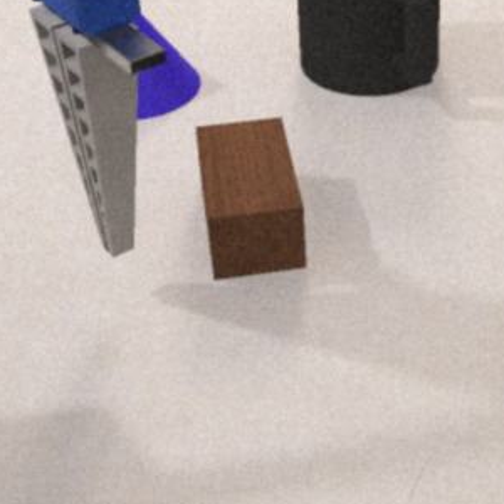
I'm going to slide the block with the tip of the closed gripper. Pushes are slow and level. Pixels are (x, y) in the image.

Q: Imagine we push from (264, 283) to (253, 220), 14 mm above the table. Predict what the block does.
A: It slides along with almost no turn.

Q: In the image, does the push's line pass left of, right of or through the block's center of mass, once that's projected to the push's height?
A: Through it

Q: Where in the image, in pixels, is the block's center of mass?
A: (249, 195)

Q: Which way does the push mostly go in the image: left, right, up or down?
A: up
